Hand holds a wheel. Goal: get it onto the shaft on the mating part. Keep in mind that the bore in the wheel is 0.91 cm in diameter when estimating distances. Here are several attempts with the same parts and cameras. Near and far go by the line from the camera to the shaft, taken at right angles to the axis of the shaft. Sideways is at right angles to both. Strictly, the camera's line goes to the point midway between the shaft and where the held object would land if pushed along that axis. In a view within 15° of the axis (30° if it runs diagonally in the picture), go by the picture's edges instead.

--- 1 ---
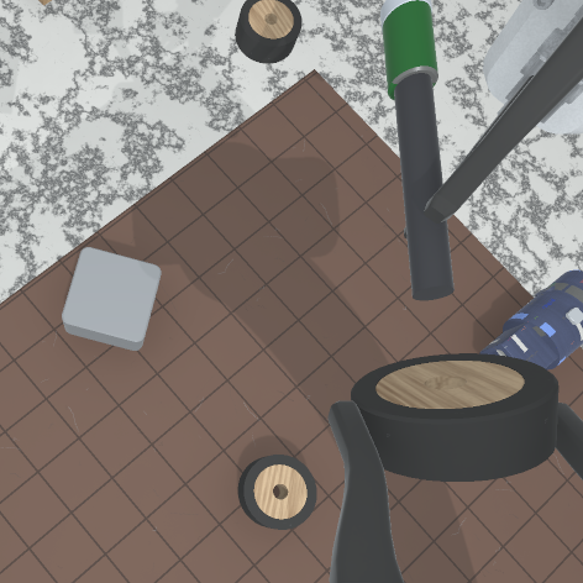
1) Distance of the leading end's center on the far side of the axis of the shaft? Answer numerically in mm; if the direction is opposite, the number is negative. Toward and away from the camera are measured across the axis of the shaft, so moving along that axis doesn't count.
9.0
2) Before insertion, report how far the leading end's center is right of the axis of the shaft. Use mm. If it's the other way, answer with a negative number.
0.8
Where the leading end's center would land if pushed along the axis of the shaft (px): (437, 305)
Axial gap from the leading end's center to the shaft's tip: 20.2 mm

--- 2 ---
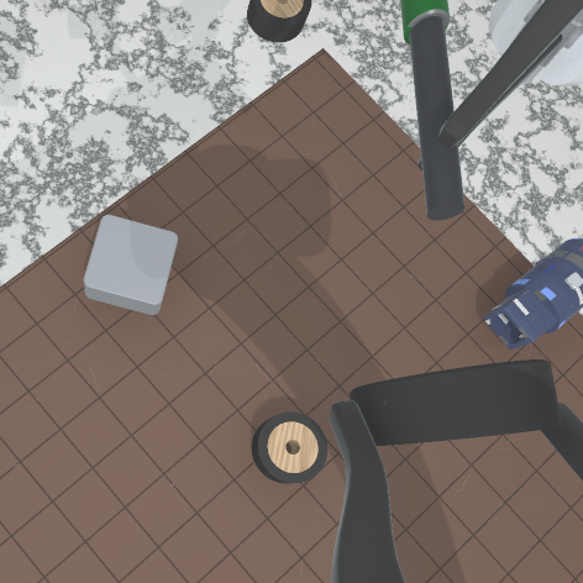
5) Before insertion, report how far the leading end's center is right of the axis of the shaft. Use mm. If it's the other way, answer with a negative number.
-4.7
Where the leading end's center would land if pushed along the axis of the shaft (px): (425, 213)
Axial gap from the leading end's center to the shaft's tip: 45.4 mm

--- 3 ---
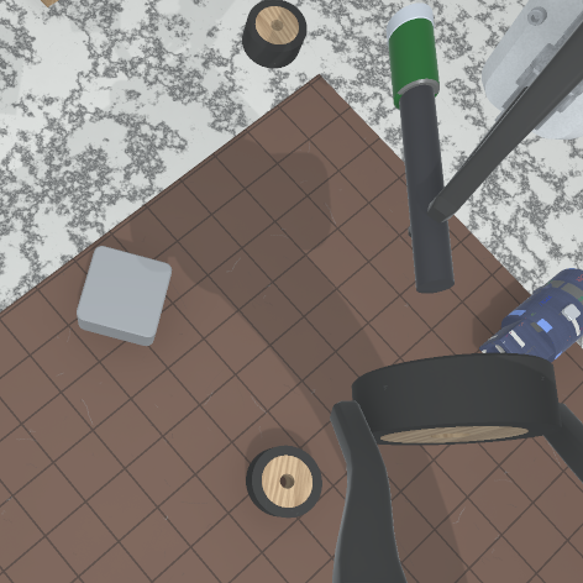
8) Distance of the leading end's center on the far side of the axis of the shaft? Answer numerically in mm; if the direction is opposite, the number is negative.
0.0
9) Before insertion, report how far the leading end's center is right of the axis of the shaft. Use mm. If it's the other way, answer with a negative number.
0.0
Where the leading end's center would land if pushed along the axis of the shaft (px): (435, 286)
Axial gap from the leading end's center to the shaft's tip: 24.3 mm

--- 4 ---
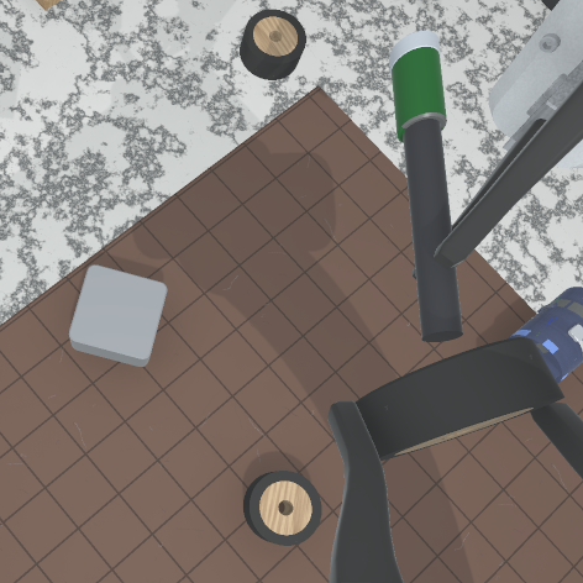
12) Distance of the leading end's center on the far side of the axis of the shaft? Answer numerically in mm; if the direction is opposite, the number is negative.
6.6
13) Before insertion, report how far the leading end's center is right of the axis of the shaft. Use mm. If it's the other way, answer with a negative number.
-2.8
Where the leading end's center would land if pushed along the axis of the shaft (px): (430, 345)
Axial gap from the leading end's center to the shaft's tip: 8.6 mm

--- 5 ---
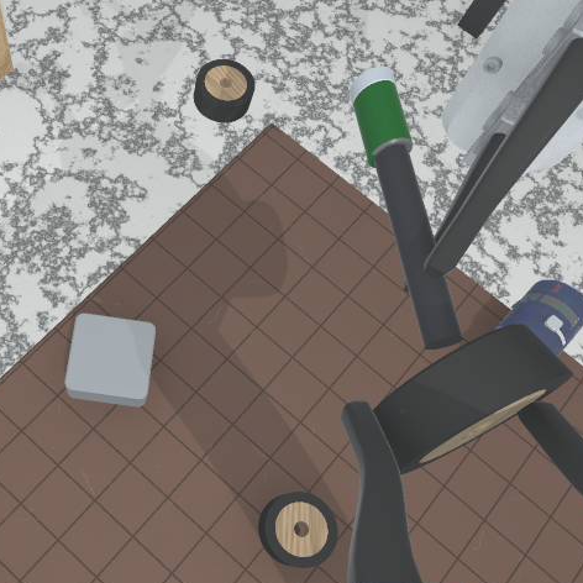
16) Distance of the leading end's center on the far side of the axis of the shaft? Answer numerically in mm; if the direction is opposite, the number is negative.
2.9
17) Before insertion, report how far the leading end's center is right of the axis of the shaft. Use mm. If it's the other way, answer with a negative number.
-3.1
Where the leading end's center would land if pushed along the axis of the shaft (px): (430, 349)
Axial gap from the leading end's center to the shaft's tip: 8.5 mm

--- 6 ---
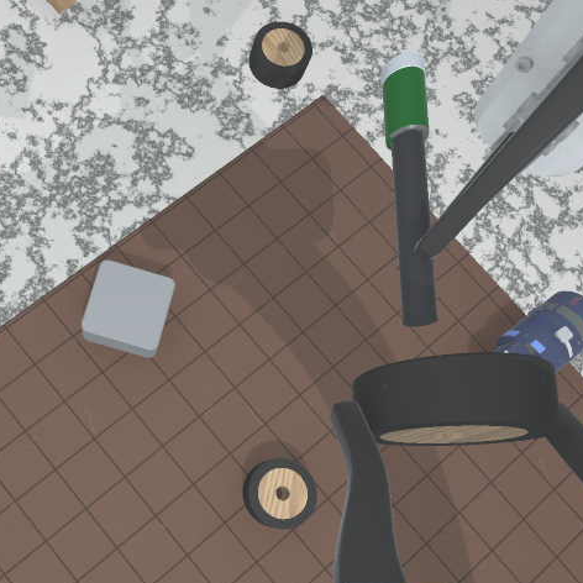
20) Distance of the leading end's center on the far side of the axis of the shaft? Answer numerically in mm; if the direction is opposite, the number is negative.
-8.2
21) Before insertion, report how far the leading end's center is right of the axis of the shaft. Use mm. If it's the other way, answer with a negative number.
4.8
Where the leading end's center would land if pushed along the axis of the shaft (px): (439, 308)
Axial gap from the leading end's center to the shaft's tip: 18.3 mm
